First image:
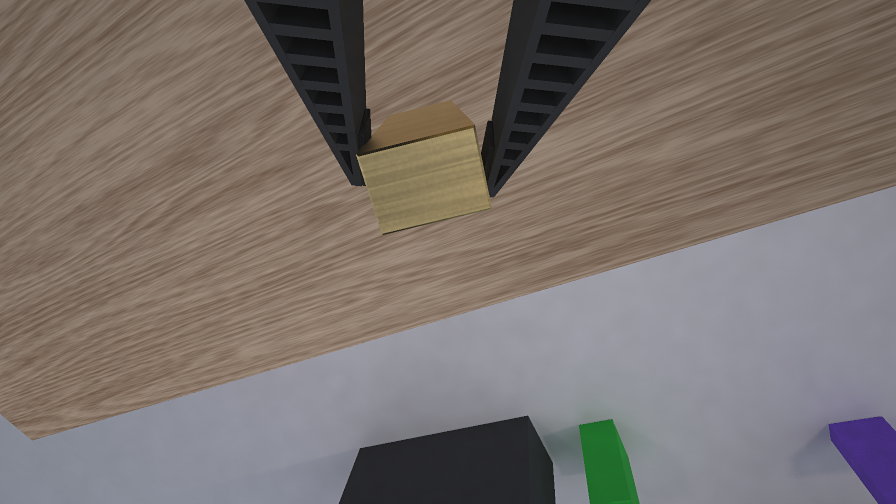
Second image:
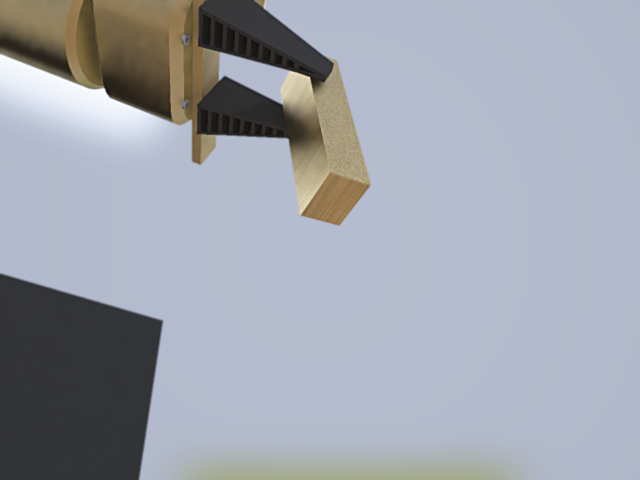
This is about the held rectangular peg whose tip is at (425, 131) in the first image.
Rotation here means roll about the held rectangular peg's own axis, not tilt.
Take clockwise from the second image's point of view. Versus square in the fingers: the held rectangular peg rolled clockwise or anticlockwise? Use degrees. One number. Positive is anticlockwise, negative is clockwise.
-19
